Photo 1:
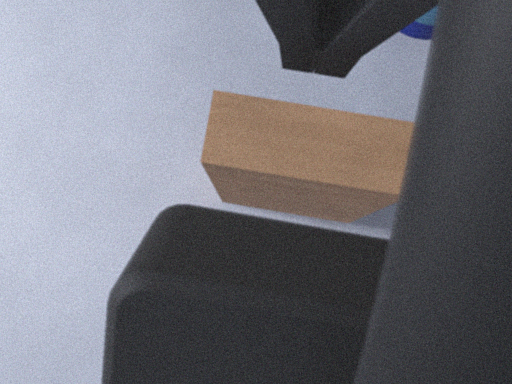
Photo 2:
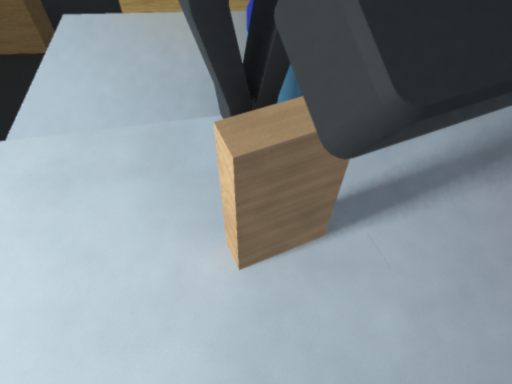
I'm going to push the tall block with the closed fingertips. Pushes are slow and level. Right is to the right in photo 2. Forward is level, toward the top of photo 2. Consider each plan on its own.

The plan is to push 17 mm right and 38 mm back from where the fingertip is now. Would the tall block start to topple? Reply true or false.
true

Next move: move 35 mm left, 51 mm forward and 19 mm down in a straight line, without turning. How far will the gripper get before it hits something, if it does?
All the way

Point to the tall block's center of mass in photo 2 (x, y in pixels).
(281, 191)
